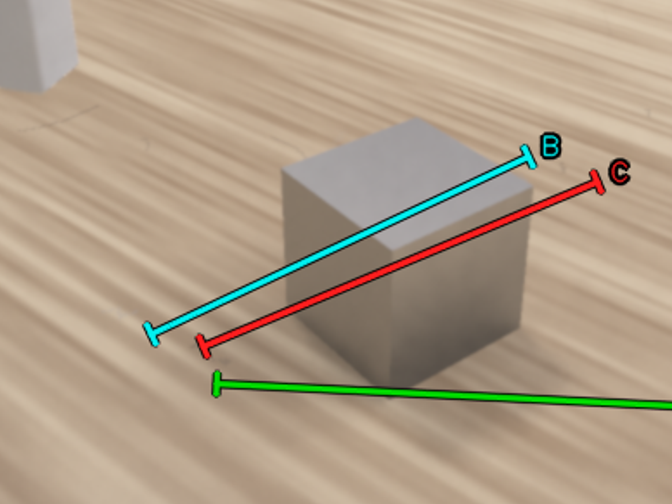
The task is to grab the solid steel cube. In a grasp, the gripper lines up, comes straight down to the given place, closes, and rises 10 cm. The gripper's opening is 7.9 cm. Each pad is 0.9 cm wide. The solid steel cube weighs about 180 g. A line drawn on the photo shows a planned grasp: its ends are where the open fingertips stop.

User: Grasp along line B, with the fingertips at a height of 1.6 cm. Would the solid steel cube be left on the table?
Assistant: No
